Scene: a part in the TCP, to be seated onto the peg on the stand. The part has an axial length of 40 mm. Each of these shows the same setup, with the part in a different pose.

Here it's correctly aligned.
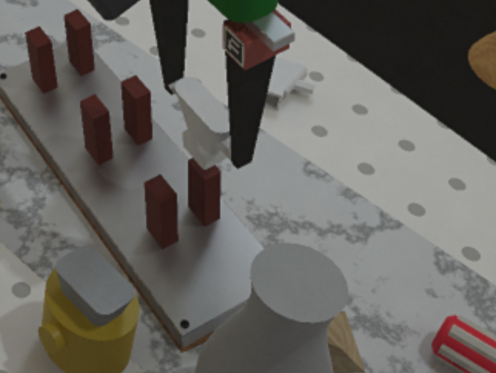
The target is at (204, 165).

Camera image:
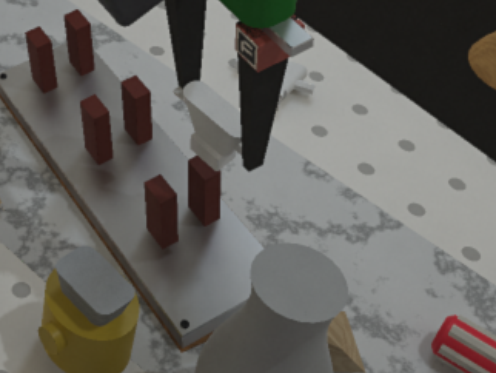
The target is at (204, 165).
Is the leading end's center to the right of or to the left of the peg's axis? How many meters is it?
right, 0.0044 m
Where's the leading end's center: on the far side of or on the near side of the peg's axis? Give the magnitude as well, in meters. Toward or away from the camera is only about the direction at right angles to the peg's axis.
near side, 0.0024 m
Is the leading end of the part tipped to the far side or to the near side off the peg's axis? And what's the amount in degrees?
far side, 3.8°
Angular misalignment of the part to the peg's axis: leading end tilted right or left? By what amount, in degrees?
left, 3.2°
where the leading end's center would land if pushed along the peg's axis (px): (212, 169)
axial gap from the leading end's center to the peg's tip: 0.0149 m

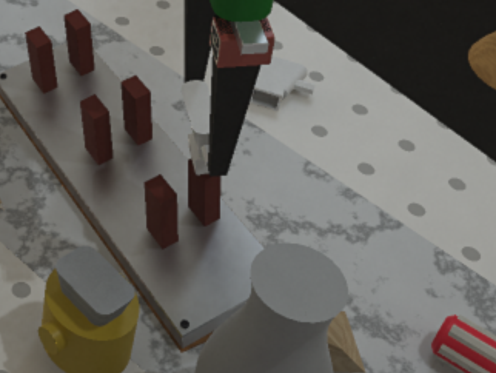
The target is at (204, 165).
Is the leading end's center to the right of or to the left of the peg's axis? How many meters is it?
right, 0.0009 m
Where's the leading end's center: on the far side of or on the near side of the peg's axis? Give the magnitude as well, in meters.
near side, 0.0015 m
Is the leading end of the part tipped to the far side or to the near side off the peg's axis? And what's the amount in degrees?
near side, 7.0°
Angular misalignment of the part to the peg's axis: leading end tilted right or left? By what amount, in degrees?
right, 5.0°
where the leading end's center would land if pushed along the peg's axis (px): (206, 168)
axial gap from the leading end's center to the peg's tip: 0.0071 m

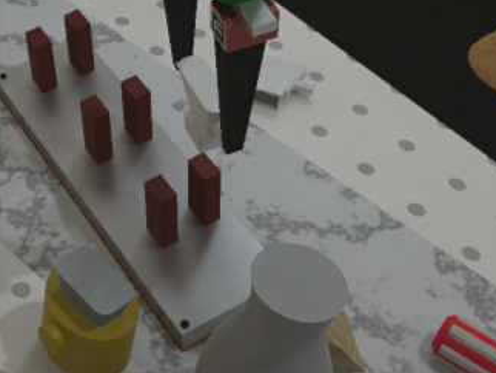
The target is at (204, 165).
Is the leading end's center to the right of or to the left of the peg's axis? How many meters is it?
right, 0.0002 m
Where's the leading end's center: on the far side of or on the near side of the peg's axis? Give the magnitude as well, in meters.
near side, 0.0027 m
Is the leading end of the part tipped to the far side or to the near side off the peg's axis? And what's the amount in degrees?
near side, 3.0°
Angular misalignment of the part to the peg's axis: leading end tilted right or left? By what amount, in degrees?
right, 0.4°
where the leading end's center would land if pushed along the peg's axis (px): (204, 169)
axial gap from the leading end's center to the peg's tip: 0.0292 m

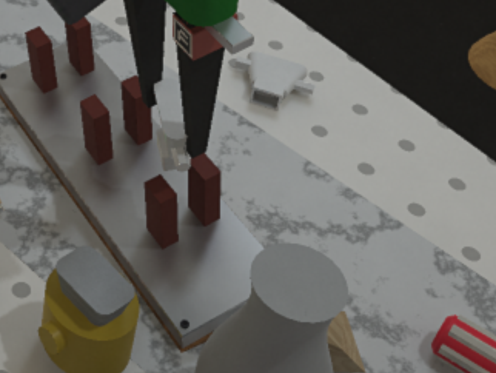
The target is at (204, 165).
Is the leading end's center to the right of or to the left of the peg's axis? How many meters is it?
left, 0.0171 m
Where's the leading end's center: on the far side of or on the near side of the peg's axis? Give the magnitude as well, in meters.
far side, 0.0010 m
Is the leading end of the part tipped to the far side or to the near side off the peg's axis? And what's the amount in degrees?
near side, 0.1°
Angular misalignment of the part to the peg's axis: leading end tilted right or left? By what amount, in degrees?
left, 0.2°
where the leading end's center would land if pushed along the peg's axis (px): (173, 164)
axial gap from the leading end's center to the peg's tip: 0.0081 m

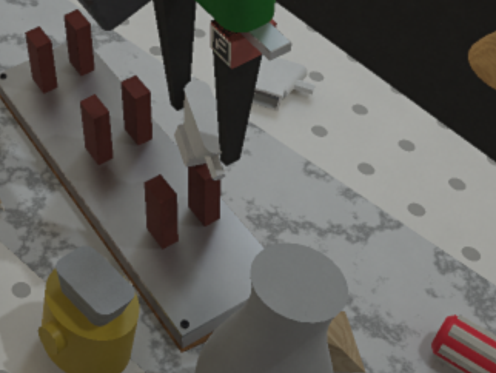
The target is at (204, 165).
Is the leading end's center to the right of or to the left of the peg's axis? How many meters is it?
left, 0.0070 m
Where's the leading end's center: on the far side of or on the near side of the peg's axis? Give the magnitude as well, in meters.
far side, 0.0071 m
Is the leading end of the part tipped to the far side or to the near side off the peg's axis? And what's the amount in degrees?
far side, 13.5°
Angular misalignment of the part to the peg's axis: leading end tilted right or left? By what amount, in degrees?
left, 12.2°
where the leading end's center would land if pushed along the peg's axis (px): (191, 155)
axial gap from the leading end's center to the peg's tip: 0.0068 m

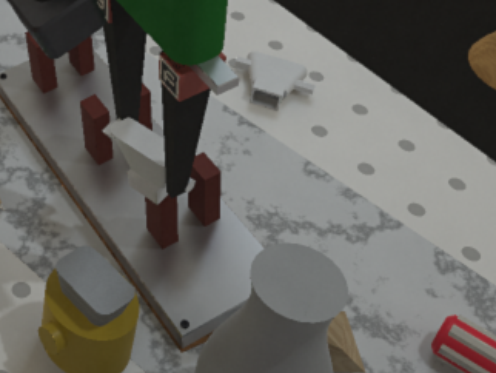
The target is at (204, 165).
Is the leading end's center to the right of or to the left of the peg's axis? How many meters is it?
left, 0.0292 m
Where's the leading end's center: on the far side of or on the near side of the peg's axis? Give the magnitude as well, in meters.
near side, 0.0172 m
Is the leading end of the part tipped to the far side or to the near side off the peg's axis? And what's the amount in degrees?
far side, 1.0°
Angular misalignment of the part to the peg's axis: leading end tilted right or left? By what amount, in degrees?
right, 3.1°
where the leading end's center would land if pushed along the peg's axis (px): (152, 190)
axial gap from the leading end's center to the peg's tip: 0.0036 m

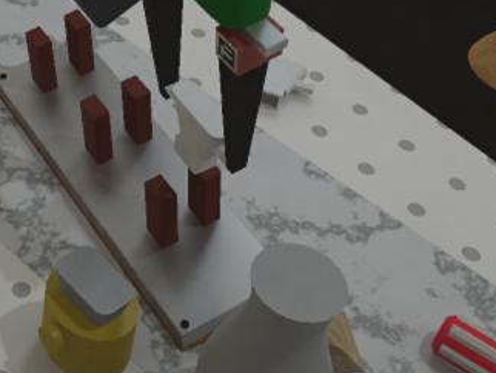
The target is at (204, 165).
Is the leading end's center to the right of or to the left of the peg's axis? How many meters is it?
left, 0.0051 m
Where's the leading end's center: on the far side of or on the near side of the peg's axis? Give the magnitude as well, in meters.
near side, 0.0034 m
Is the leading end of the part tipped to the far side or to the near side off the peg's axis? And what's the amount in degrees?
near side, 1.3°
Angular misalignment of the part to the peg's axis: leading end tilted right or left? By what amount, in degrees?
left, 5.7°
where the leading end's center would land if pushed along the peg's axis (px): (195, 170)
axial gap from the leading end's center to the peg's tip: 0.0120 m
